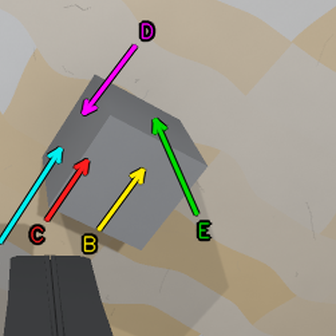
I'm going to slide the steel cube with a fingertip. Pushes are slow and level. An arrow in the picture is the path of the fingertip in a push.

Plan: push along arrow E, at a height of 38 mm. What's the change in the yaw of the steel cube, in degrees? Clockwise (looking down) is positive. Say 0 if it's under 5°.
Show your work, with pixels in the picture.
The push goes from (196, 213) to (155, 120).
In the picture, it goes mostly up.
The center of mass is at (117, 161). Projected to the push's height, it's at (122, 176).
The push's line passes right of the center of mass.
Pushing up, right of the center of mass, turns it counterclockwise.
Answer: -45
